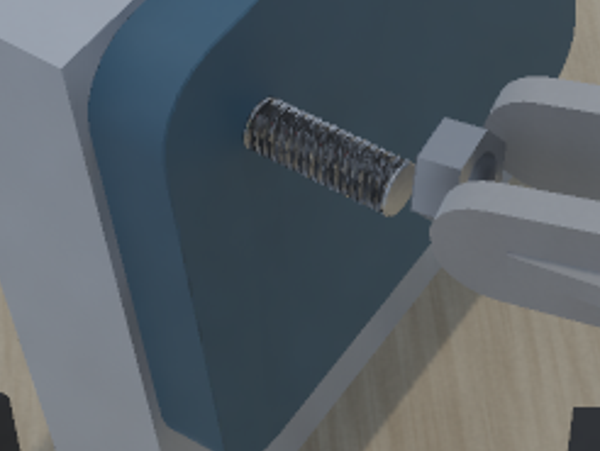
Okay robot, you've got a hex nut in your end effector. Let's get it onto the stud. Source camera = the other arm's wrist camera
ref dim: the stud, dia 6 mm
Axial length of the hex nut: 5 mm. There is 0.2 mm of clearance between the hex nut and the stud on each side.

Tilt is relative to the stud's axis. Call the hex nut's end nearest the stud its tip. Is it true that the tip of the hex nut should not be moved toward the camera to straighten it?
No
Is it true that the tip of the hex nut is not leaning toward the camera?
Yes
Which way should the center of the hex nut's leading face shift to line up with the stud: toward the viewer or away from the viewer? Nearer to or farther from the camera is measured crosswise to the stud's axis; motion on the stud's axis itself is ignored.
Toward
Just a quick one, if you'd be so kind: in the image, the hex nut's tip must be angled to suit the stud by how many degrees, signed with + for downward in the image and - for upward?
-8°
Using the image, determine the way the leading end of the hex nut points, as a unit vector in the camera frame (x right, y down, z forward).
[-0.92, -0.22, 0.34]
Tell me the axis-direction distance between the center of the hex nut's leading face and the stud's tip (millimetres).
2 mm
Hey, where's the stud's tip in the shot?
[401, 190]
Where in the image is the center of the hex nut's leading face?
[435, 169]
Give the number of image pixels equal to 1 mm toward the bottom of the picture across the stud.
10.3
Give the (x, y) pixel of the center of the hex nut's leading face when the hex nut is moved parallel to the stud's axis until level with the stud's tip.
[422, 162]
